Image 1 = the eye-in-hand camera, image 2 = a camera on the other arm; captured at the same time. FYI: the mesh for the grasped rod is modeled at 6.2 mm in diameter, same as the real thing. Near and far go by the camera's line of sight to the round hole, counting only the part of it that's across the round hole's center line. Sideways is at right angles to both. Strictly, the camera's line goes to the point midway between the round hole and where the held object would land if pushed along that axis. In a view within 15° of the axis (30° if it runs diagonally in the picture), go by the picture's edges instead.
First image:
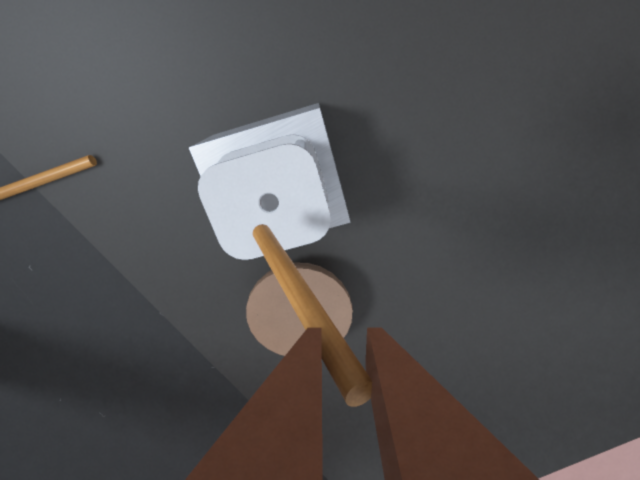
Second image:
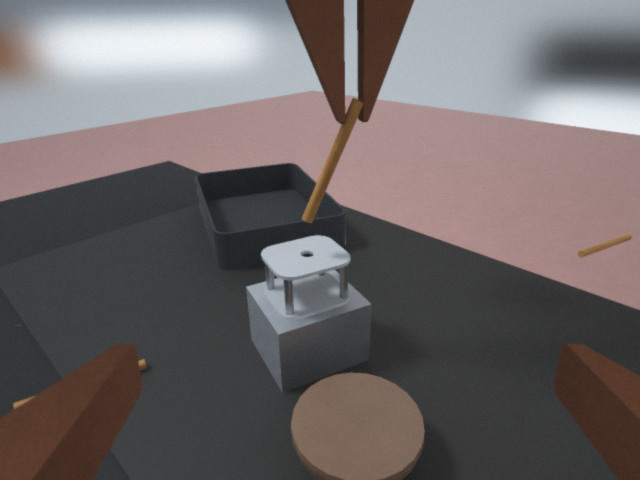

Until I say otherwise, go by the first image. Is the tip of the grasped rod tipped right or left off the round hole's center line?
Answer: left

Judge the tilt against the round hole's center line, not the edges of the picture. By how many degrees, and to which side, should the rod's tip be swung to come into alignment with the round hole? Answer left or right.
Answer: 22.4 degrees, right

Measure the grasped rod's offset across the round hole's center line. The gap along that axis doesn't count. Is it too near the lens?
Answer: No

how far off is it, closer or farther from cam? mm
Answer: farther, 3.0 mm

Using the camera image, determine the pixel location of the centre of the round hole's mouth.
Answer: [269, 203]

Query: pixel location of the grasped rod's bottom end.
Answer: [261, 232]

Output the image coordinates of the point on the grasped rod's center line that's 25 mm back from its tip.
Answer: [284, 270]

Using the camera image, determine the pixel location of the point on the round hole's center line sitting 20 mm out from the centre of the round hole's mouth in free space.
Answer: [262, 220]

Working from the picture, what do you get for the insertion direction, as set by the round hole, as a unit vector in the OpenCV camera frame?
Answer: [-0.01, -0.39, 0.92]

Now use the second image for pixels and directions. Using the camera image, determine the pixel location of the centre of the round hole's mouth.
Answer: [307, 253]

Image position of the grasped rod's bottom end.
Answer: [307, 220]

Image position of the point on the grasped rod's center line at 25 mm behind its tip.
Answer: [323, 180]

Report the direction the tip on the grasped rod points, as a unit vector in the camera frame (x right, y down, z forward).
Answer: [-0.37, 0.82, 0.43]

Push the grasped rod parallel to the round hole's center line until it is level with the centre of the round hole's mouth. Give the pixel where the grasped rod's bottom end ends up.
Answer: [308, 256]

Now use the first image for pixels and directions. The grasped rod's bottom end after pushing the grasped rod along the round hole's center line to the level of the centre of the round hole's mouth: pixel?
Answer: [269, 210]

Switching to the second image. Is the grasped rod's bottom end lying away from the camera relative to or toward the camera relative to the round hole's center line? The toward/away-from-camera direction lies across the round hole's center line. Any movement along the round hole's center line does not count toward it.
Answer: toward

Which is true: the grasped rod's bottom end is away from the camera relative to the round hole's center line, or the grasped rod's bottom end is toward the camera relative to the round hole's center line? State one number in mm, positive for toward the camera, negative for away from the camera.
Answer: 3.1
